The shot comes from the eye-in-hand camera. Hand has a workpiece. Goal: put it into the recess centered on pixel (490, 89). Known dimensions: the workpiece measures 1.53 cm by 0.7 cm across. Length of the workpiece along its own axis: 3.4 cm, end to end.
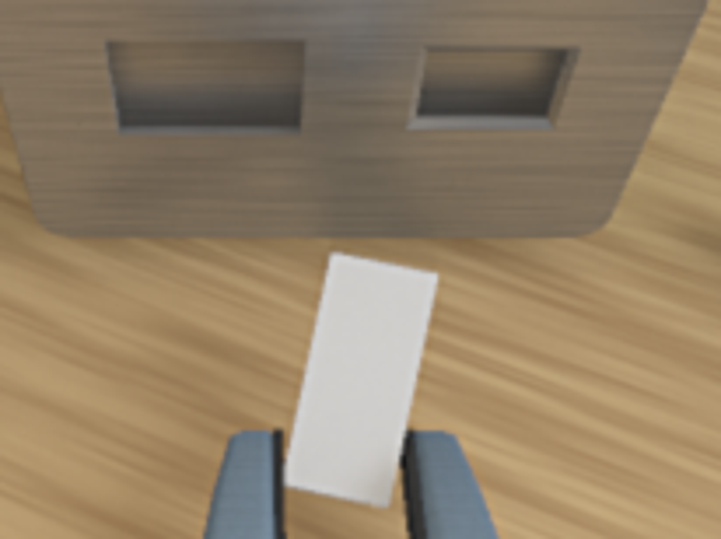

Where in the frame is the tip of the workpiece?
[383, 268]

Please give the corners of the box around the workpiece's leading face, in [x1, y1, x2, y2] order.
[330, 252, 438, 283]

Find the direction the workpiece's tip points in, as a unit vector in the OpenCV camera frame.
[0.21, -0.98, 0.00]

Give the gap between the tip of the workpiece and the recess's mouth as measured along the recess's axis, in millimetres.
24 mm

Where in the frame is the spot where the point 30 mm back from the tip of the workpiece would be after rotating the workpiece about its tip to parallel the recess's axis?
[399, 446]

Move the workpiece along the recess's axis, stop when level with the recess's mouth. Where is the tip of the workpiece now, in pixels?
[372, 149]

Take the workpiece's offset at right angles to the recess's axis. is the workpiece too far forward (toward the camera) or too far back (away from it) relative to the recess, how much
too far back, 7 mm

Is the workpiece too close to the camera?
No.

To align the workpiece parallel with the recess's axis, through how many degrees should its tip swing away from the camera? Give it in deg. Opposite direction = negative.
26.2

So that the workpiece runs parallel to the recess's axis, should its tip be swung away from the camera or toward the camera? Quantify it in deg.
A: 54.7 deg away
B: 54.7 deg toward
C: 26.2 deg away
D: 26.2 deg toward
C

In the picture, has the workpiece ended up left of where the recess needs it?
Yes

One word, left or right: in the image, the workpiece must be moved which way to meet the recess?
right
